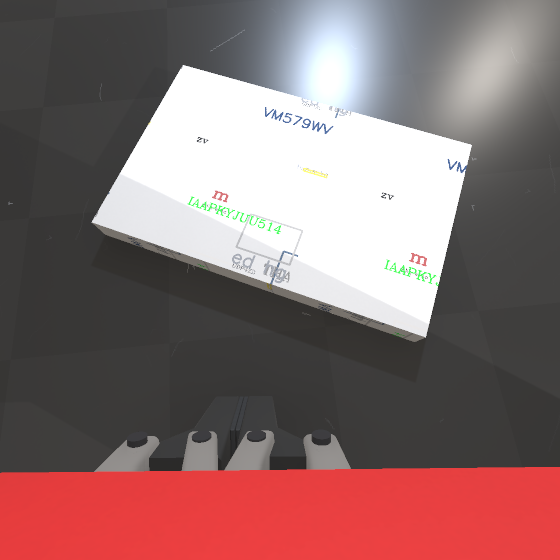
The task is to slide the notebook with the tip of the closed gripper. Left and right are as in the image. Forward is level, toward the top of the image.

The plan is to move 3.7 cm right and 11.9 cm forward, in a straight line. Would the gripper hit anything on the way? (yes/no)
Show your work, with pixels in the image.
Path of the gripper's tip: (244, 421) to (341, 120)
Height above the table: 0.7 cm to 0.7 cm
After 3.6 cm, a finger hits the notebook at (302, 294).
Answer: yes

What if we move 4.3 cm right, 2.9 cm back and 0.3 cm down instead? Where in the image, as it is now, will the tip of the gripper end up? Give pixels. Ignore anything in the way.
(383, 523)

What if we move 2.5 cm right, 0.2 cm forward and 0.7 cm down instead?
(320, 412)

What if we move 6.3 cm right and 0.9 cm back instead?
(446, 453)

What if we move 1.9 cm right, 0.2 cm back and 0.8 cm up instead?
(305, 429)
